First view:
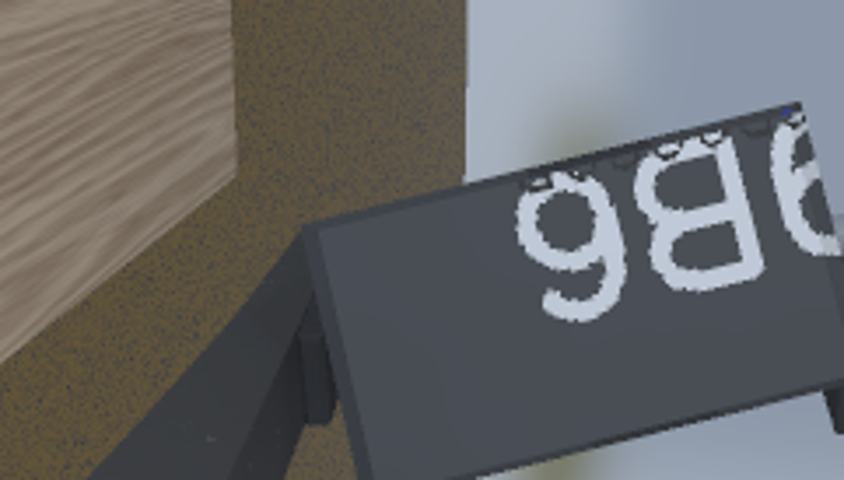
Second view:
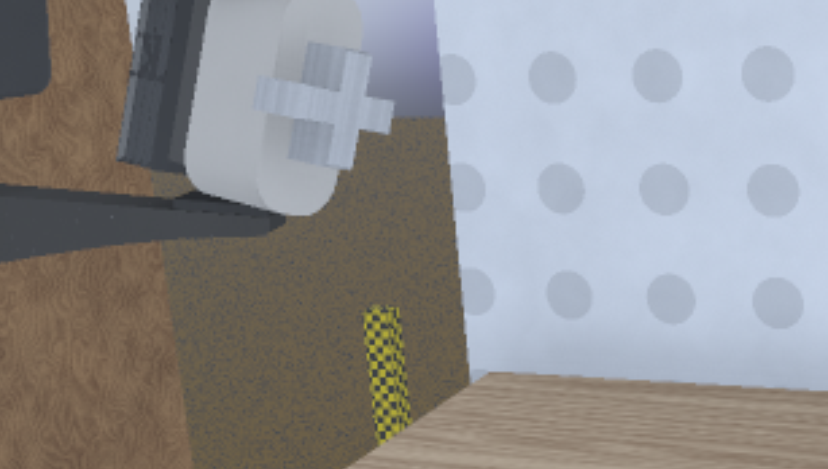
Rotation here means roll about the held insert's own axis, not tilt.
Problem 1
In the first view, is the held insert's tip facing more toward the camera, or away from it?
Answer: away

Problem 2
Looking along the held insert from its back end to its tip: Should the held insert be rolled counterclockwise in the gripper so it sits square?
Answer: no

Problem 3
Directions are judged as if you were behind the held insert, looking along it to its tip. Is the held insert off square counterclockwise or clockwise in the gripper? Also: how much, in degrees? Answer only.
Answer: counterclockwise, 15 deg

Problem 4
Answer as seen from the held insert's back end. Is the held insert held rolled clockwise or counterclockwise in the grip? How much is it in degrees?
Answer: counterclockwise, 15 deg
